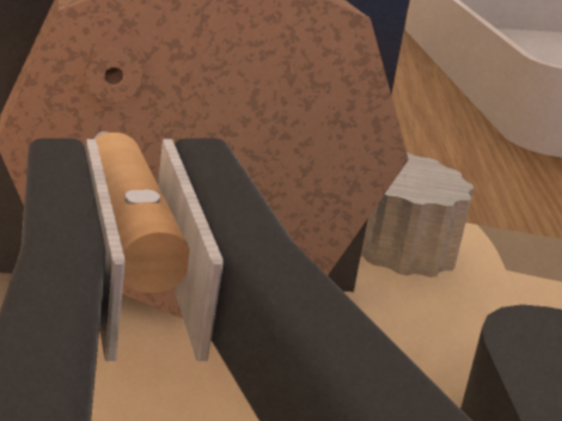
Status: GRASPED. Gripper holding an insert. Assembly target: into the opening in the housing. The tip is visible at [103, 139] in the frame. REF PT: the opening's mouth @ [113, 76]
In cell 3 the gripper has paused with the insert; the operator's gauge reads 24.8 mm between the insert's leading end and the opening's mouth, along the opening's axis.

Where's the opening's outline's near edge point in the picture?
[112, 67]

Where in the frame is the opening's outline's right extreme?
[123, 74]

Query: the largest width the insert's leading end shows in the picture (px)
20

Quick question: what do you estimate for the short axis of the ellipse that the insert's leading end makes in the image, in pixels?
17

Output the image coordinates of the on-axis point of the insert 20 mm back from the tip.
[128, 198]

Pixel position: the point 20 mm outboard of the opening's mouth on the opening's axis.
[121, 115]

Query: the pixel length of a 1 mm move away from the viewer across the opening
4.1

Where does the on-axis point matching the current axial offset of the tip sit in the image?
[123, 126]

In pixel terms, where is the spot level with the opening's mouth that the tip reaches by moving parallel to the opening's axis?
[96, 88]

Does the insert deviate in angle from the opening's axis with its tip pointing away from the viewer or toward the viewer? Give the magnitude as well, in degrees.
3.2° toward

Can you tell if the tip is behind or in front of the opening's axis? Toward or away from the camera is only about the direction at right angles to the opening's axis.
behind

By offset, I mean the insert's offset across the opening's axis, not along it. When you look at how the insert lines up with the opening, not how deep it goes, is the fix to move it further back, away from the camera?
No

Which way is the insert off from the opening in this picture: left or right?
left

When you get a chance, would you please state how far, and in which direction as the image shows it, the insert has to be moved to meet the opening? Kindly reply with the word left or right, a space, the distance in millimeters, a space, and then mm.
right 4.2 mm

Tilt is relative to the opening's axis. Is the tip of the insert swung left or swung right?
It's swung left.
